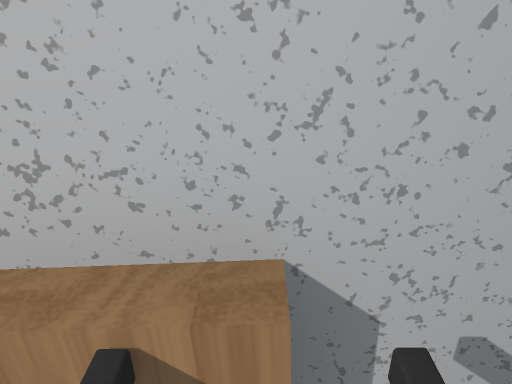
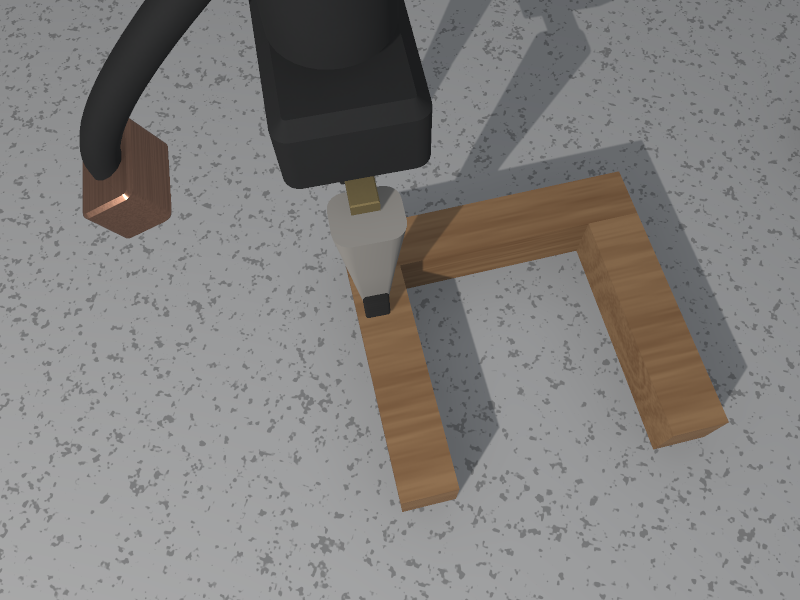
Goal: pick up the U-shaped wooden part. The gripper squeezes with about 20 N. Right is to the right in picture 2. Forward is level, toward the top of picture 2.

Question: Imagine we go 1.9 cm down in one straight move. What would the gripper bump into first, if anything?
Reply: The U-shaped wooden part
